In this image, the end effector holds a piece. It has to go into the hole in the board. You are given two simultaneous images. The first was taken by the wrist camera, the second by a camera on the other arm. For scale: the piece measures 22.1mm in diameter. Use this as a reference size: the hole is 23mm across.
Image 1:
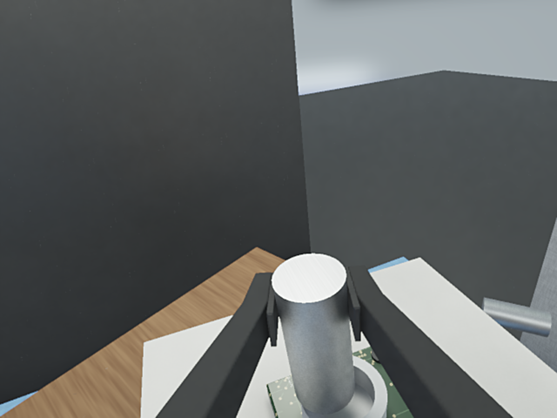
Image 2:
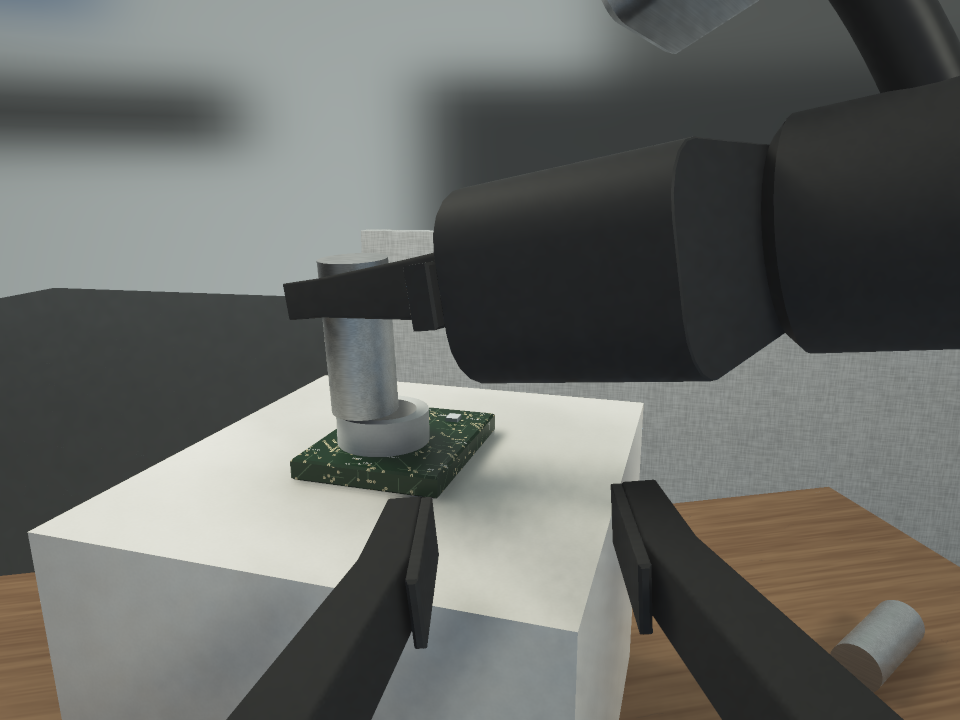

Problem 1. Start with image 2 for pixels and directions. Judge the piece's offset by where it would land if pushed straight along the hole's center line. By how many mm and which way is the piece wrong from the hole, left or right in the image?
5.7 mm left

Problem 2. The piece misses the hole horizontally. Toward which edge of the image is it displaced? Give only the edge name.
left

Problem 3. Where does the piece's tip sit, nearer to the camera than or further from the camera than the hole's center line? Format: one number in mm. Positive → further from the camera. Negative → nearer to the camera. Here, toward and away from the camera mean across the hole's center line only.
-3.3

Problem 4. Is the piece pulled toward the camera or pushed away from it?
pulled

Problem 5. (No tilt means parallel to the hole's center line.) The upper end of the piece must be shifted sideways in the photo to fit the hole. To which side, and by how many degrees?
Right, 2°

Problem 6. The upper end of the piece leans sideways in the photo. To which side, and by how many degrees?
Left, 2°

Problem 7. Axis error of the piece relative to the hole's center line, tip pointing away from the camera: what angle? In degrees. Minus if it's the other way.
2

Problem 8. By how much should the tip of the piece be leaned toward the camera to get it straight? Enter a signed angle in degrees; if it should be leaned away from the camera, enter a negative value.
2°
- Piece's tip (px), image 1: (324, 384)
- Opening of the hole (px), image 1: (342, 390)
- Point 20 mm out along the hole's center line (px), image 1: (341, 352)
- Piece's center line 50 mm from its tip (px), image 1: (308, 276)
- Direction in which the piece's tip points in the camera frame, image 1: [0.14, 0.88, 0.46]
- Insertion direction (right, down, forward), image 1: [0.09, 0.88, 0.46]
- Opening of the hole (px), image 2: (382, 409)
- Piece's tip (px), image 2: (365, 408)
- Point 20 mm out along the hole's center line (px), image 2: (380, 351)
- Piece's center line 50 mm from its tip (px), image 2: (352, 258)
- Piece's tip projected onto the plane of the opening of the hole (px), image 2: (365, 413)
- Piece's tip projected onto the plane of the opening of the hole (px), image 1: (324, 387)

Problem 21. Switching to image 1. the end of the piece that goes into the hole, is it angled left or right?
right

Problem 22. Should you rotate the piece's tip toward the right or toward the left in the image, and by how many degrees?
Toward the left, 3°
